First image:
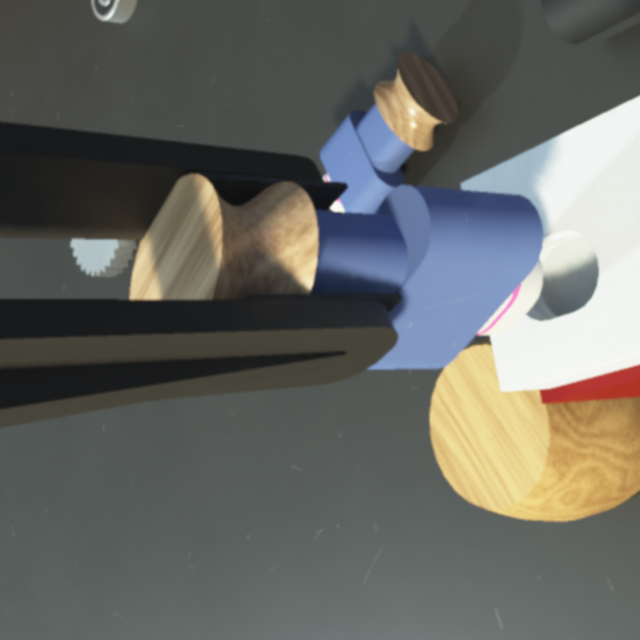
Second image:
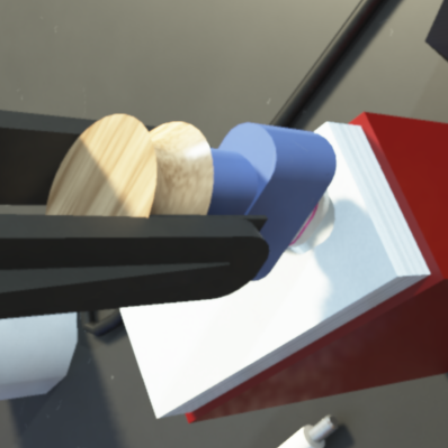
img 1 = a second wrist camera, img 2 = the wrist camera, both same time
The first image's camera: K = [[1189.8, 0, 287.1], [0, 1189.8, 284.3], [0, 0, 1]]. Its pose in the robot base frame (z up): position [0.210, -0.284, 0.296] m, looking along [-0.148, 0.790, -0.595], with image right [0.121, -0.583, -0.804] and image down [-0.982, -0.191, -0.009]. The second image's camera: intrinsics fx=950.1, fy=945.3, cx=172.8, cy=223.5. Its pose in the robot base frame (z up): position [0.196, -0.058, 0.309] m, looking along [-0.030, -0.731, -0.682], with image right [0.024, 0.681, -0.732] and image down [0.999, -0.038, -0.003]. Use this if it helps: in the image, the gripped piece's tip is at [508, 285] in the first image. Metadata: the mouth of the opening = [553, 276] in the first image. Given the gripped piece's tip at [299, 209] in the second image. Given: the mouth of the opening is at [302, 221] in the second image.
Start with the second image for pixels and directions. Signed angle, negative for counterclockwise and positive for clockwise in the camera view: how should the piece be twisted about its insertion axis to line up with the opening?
22.7°
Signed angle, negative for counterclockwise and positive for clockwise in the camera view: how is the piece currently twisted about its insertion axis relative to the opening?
-22.7°
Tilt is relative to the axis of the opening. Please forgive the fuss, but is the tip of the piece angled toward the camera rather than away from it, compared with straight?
No
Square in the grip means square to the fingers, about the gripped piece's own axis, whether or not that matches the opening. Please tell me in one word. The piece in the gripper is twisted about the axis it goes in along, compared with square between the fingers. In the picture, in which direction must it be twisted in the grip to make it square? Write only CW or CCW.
CW
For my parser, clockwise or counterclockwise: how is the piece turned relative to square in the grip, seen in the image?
counterclockwise
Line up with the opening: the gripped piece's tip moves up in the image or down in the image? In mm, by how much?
2 mm down
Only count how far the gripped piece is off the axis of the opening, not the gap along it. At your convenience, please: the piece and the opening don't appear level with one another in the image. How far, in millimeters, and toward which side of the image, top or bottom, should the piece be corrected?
Toward the bottom, 2 mm
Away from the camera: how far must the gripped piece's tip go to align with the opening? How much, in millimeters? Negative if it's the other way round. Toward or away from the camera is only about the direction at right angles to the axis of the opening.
3
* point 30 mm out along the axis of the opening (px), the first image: [393, 273]
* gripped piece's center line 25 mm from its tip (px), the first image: [361, 280]
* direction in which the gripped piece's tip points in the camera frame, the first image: [0.86, 0.03, 0.51]
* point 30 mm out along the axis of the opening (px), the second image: [189, 220]
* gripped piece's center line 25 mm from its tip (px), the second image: [214, 206]
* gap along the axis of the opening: 5 mm
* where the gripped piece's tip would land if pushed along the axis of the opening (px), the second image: [316, 209]
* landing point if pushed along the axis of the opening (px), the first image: [533, 286]
